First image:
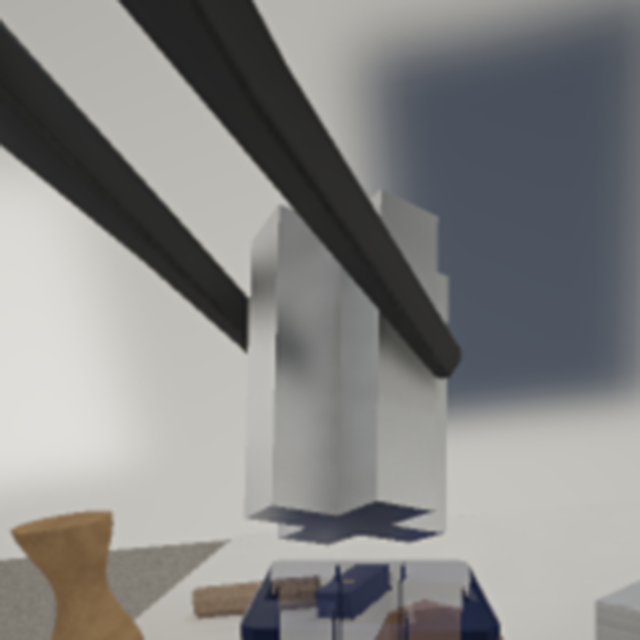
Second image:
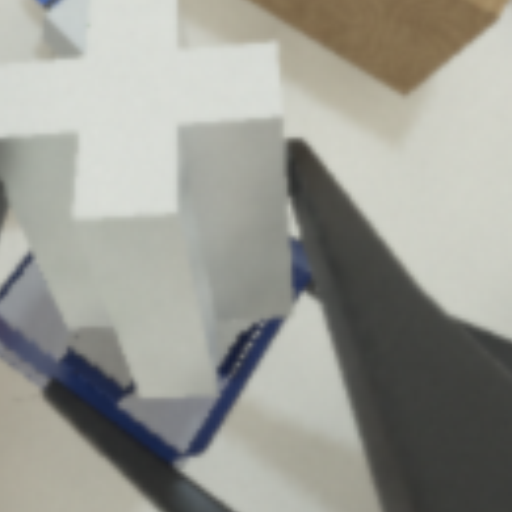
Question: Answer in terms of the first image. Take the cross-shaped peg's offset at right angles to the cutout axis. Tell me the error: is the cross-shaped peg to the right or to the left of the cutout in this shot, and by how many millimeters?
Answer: To the left, 4.0 millimeters
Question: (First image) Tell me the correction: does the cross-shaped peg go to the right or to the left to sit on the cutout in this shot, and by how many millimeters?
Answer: To the right, 4.0 millimeters
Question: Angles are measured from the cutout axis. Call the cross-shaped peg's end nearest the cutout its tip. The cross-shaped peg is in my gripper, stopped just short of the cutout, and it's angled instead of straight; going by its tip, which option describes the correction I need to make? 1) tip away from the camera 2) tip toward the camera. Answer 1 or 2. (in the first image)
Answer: 1
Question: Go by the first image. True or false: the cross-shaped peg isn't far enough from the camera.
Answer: True
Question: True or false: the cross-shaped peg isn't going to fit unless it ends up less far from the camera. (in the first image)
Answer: False
